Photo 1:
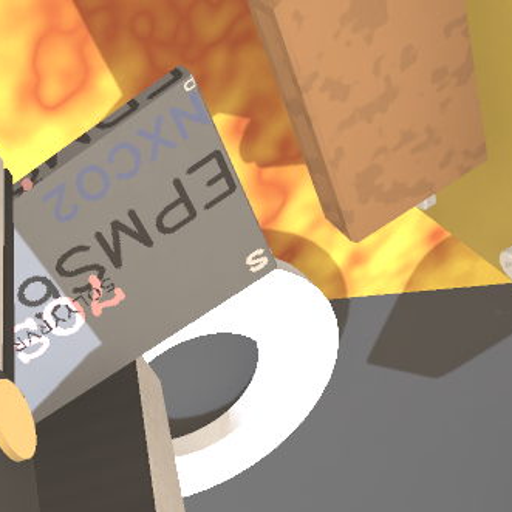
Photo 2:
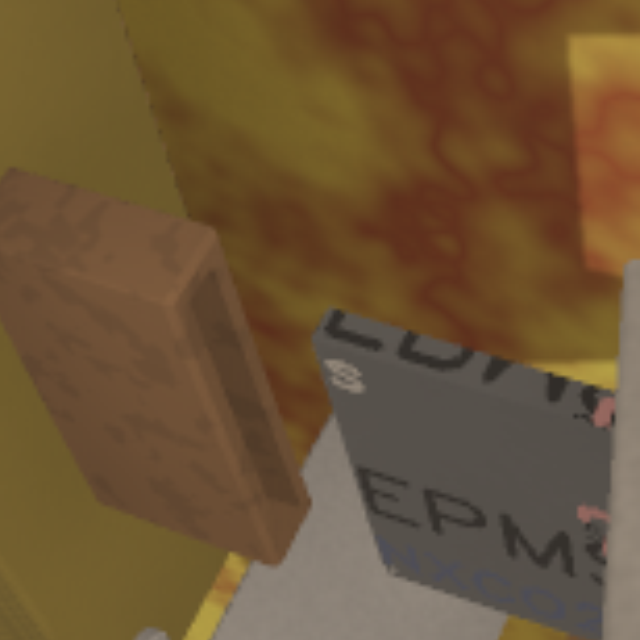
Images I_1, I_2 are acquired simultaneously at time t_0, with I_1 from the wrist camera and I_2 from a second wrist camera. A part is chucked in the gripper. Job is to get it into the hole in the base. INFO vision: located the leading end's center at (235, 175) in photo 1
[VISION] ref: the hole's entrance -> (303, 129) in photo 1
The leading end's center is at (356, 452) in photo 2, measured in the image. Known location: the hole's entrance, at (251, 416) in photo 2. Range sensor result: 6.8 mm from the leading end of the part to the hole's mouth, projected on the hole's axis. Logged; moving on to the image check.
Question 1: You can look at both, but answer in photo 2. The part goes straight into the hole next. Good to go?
Yes. It's lined up and straight, so guide it straight in.
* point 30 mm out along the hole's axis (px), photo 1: (21, 320)
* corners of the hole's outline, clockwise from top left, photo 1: (254, 7), (270, 17), (342, 228), (328, 216)
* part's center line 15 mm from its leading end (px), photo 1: (93, 271)
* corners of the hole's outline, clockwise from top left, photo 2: (212, 265), (302, 509), (285, 541), (189, 301)
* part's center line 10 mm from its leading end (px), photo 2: (522, 505)
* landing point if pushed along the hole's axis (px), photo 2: (250, 417)
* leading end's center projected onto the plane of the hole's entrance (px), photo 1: (303, 129)
